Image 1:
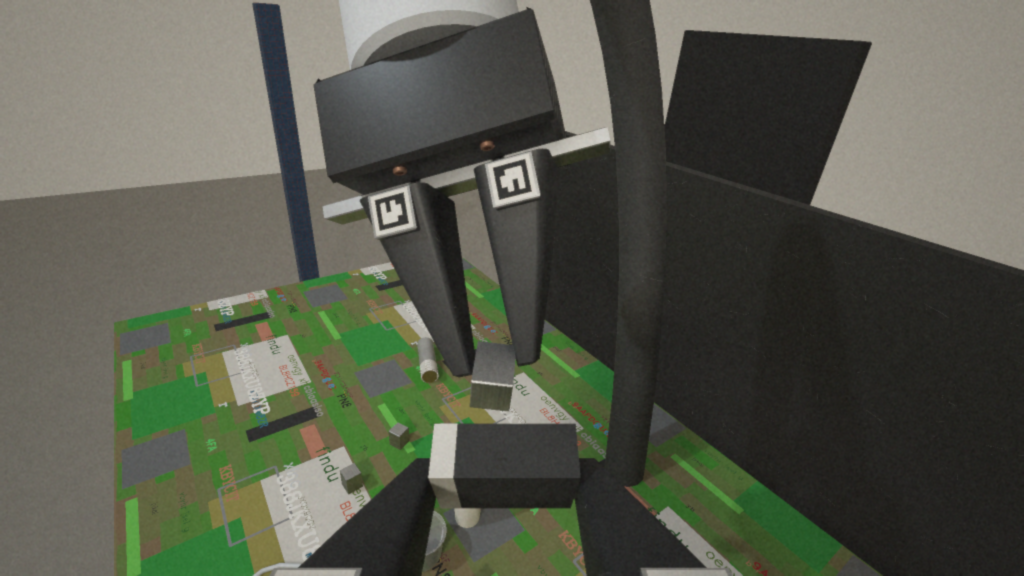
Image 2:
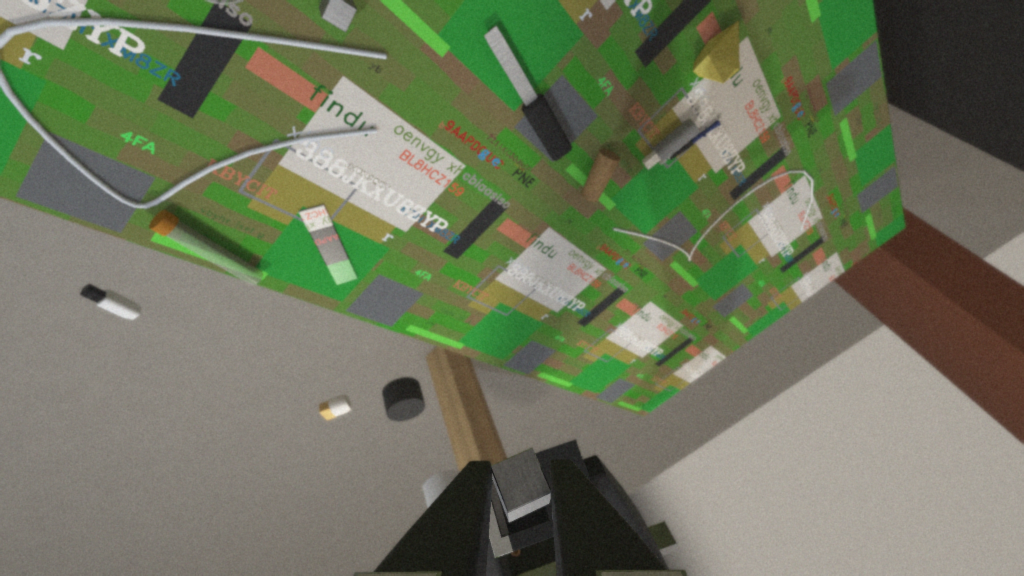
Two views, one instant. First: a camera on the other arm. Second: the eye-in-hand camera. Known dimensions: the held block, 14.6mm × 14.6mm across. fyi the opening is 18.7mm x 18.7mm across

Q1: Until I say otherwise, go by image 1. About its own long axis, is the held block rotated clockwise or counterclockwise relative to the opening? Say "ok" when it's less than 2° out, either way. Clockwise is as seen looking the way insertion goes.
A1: Counterclockwise
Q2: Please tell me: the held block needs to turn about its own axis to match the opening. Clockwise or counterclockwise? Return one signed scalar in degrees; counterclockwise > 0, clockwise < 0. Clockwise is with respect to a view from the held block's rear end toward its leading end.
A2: -5
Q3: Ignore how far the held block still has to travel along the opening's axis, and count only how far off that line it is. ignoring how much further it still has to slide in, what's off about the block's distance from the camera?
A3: it's too far
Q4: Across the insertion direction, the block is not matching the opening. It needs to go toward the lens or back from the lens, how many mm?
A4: Toward the lens, 3.8 mm.
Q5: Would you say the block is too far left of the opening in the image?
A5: No
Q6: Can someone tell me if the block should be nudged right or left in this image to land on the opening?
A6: It should be nudged left.
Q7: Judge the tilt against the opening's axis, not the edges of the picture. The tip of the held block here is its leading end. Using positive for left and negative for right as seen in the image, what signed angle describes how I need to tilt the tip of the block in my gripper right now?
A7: -4°
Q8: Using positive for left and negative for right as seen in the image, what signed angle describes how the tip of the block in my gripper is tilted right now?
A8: 4°
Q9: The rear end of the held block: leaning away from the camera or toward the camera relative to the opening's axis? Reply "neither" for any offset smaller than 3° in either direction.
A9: Away
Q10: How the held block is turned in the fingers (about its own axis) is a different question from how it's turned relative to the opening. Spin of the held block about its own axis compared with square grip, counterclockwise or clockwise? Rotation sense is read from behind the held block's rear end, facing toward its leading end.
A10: Counterclockwise
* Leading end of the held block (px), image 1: (490, 397)
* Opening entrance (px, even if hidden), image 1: (482, 442)
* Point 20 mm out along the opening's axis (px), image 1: (484, 387)
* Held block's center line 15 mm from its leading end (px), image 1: (494, 365)
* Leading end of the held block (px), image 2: (520, 491)
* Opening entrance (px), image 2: (517, 502)
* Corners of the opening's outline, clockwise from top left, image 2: (486, 484), (533, 468), (550, 520), (501, 537)
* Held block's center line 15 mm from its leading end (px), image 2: (520, 482)
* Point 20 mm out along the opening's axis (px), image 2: (518, 506)
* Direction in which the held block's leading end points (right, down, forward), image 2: [0.01, 0.55, 0.83]
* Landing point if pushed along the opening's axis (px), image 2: (519, 489)
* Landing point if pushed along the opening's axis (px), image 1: (489, 447)
